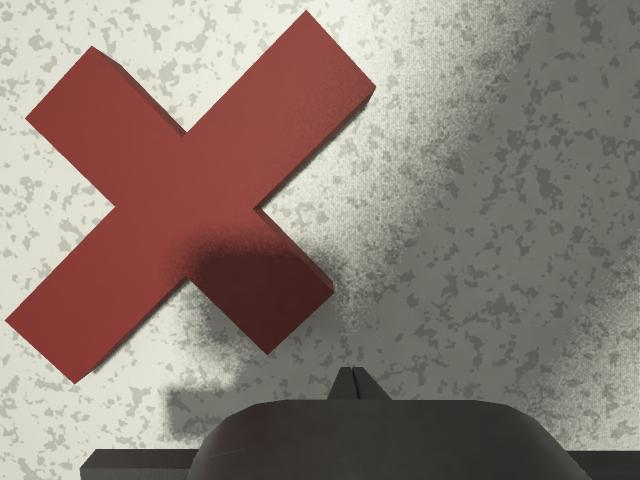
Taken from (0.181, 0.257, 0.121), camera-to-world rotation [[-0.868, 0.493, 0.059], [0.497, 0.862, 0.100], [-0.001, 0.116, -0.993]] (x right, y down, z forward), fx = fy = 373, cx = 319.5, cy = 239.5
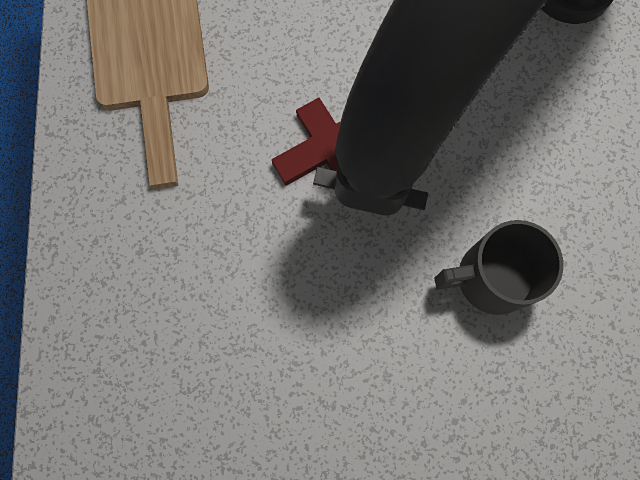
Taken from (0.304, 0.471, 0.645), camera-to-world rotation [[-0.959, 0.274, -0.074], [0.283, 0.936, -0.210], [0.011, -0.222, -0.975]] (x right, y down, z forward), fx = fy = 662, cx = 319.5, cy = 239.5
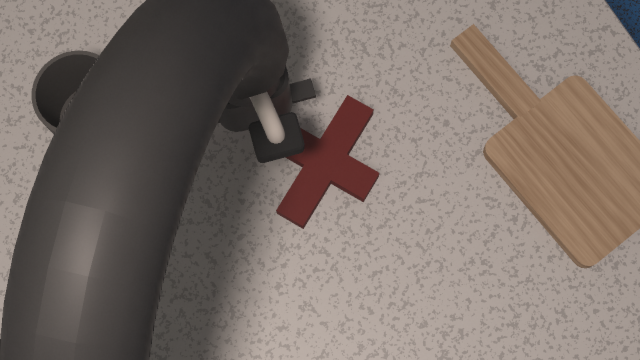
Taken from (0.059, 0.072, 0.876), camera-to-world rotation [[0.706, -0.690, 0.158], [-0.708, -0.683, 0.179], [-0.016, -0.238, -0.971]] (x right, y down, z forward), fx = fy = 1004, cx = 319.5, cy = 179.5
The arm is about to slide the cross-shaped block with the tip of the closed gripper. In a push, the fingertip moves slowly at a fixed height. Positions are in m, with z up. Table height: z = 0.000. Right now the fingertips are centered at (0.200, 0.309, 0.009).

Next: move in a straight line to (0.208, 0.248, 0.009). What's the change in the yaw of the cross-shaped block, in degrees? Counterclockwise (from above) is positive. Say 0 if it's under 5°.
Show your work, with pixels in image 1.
The push goes from (351, 371) to (226, 214).
In image 1, it goes mostly up.
The center of mass is at (192, 207).
The push's line passes right of the center of mass.
Pushing up, right of the center of mass, turns it counterclockwise.
Answer: 7
